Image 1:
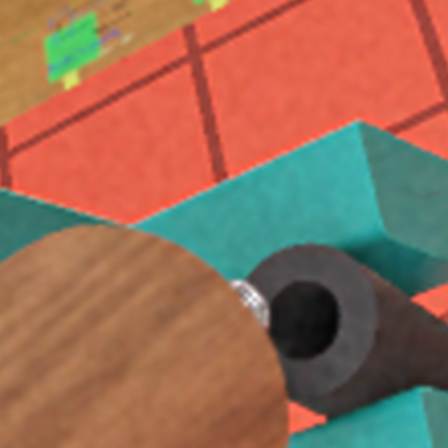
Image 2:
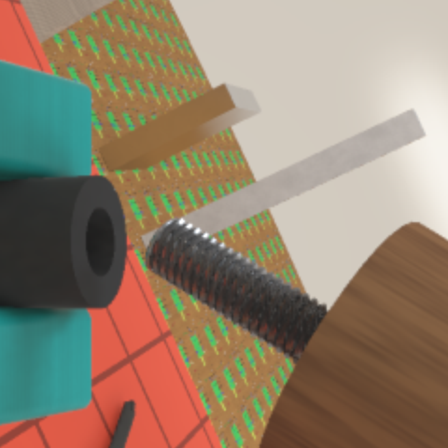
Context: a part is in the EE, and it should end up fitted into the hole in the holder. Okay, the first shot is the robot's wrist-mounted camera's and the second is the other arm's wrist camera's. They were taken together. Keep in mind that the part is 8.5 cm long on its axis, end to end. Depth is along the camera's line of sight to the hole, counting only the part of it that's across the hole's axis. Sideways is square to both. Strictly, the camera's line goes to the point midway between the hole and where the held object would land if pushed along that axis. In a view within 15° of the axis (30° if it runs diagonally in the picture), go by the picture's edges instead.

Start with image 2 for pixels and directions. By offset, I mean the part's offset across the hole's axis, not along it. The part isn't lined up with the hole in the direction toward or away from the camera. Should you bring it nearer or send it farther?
Farther
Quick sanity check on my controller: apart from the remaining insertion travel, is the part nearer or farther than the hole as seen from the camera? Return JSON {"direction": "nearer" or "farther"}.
{"direction": "nearer"}
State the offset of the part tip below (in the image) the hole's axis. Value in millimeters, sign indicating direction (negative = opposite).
+0.3
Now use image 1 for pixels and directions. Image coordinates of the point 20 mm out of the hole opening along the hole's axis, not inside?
(198, 263)
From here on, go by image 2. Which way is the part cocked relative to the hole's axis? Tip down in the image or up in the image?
up
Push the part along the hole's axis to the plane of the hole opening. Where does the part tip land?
(89, 244)
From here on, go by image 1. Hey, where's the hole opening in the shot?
(302, 320)
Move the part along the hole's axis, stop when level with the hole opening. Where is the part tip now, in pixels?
(276, 333)
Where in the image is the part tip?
(237, 312)
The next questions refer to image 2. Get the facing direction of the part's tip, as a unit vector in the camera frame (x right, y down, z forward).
[-0.73, -0.48, 0.48]
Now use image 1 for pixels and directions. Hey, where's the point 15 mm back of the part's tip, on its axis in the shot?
(158, 371)
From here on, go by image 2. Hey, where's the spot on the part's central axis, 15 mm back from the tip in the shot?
(291, 322)
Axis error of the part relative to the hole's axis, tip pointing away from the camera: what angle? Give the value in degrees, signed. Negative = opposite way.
+10
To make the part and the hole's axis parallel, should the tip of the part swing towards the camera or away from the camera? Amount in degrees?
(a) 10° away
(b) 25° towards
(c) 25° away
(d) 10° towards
d
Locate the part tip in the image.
(163, 243)
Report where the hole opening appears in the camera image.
(100, 242)
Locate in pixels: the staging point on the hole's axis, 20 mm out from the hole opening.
(293, 239)
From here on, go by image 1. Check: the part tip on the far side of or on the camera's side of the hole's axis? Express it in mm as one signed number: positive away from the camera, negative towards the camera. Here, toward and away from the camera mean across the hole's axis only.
+1.6
